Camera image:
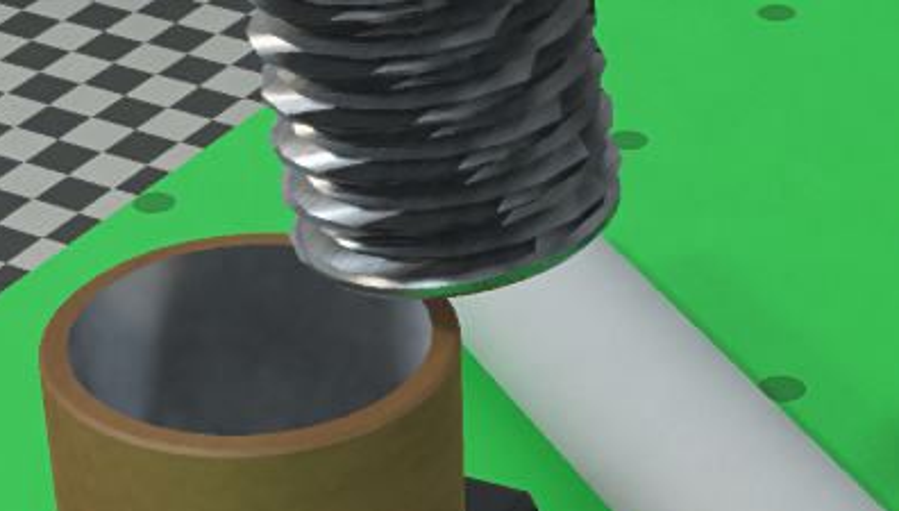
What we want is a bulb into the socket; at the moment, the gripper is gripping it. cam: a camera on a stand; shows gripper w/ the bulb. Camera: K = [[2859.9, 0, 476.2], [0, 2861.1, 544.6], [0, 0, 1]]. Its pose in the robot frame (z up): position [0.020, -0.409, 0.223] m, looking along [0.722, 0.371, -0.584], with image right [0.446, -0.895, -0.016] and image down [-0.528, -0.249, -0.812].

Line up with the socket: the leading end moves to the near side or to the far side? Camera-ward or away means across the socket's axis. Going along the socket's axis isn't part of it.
Near side
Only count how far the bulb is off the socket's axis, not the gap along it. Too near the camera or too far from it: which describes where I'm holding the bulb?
Too far from it.
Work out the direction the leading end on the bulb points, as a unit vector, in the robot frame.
[0.04, -0.15, -0.99]
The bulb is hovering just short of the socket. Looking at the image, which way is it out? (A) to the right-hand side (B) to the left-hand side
A
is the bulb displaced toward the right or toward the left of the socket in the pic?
toward the right
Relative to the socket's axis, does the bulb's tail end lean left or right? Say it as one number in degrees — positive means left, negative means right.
8.3
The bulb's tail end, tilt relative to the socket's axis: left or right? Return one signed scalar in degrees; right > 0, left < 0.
-8.3
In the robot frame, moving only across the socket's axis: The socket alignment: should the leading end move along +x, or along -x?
-x
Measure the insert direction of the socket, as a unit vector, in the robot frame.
[0.00, 0.00, -1.00]
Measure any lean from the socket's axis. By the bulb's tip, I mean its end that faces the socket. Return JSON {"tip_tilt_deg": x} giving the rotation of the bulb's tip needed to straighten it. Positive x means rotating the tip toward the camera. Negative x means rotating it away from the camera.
{"tip_tilt_deg": -2.4}
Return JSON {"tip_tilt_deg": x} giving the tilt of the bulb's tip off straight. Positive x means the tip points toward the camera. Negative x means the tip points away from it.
{"tip_tilt_deg": 2.4}
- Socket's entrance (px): (249, 334)
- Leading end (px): (459, 221)
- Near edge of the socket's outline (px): (248, 435)
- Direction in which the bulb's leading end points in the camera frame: [0.16, 0.82, 0.55]
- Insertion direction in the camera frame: [0.02, 0.81, 0.58]
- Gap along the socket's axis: 5 mm
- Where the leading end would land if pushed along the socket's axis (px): (461, 284)
